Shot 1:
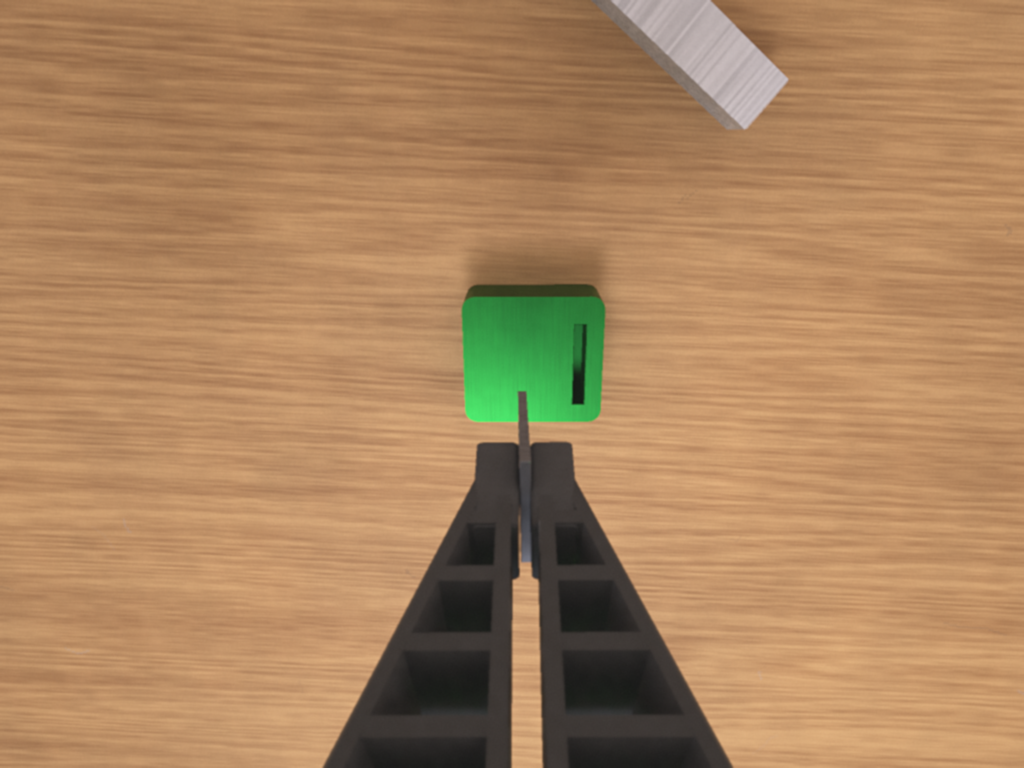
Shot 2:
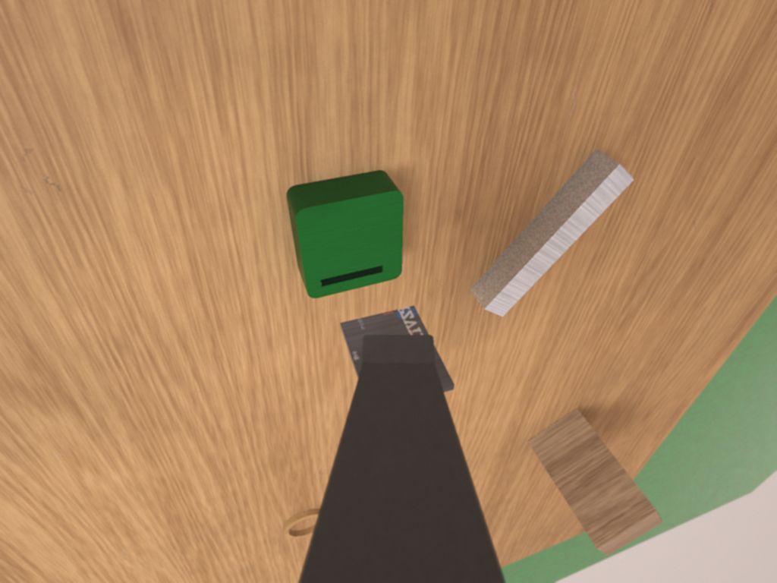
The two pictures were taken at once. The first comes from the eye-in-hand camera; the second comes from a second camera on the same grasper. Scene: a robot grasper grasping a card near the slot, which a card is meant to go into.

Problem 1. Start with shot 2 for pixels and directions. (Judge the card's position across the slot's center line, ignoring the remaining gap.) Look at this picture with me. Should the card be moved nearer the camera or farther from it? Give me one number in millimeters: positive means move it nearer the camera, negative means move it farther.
-17 mm
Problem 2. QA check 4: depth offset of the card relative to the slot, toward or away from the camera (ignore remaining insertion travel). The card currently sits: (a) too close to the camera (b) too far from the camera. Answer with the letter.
a
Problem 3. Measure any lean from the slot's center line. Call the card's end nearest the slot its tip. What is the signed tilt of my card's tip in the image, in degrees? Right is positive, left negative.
3°
